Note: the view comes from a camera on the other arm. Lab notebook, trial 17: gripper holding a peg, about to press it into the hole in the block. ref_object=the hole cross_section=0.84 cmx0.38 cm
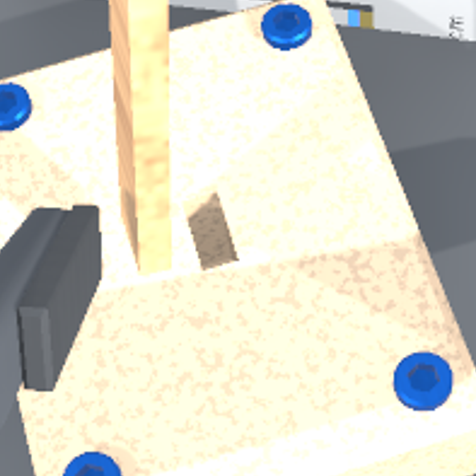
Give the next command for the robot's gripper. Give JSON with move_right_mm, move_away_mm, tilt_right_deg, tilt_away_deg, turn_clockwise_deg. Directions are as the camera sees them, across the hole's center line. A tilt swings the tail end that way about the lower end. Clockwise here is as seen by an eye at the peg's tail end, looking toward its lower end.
{"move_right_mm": 6.4, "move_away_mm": 3.0, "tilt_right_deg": -10, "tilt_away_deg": -9, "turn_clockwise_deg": 2}
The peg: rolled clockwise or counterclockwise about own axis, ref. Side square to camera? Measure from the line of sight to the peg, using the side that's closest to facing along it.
Counterclockwise
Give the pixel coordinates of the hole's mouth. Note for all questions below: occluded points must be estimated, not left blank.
[209, 230]
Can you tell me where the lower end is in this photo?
[145, 241]
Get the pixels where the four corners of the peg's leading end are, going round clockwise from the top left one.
[120, 215], [151, 209], [171, 269], [140, 276]
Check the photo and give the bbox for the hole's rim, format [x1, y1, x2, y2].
[181, 191, 239, 271]
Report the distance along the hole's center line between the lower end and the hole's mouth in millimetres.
6.8 mm
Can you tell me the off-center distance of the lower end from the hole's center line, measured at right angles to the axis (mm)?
7.1 mm
